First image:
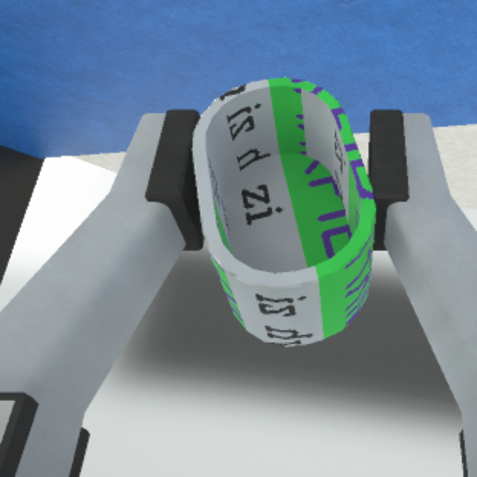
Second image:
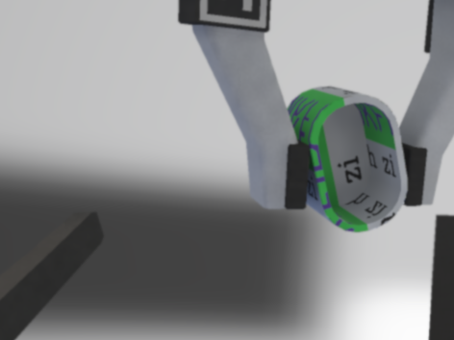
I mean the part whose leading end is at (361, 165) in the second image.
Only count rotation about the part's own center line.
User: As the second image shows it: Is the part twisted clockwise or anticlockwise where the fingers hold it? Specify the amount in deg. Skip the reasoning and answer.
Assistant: 15.8° anticlockwise
